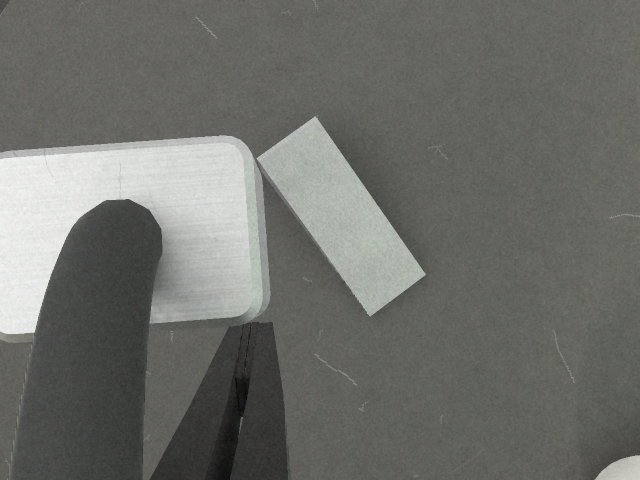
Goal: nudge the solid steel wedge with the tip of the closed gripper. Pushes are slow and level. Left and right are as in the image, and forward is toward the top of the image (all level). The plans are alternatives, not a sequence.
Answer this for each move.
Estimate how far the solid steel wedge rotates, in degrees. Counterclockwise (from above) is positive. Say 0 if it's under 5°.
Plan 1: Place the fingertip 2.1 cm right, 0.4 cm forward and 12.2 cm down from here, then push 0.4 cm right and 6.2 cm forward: 25
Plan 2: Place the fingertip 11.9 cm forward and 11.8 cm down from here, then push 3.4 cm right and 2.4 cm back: -32
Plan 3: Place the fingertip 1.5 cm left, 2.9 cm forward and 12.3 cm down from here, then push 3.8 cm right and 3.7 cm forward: 0
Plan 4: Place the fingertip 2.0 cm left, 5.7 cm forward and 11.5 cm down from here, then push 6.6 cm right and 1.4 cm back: 19
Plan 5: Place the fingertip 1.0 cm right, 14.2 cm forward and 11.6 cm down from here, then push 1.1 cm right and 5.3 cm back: 0
